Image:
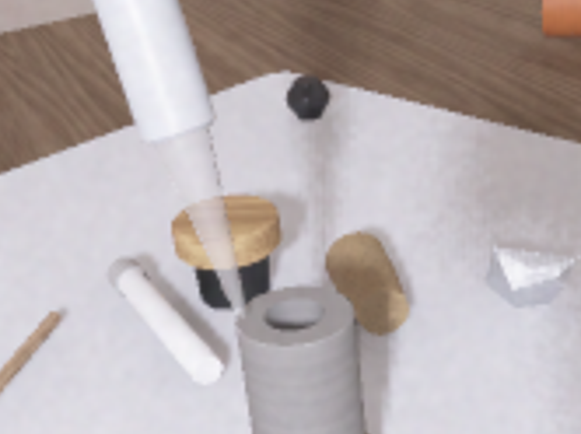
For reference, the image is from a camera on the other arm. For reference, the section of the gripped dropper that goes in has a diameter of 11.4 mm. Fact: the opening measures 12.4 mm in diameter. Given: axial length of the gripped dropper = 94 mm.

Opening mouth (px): [294, 314]
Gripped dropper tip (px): [242, 314]
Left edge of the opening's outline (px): [263, 318]
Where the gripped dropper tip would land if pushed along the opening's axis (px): [242, 316]
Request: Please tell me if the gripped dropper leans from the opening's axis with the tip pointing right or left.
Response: Right
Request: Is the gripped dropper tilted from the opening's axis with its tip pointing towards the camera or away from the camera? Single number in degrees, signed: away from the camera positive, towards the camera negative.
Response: -16
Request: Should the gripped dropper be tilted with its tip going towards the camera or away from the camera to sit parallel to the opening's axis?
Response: Away
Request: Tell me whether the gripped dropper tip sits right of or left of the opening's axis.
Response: Left
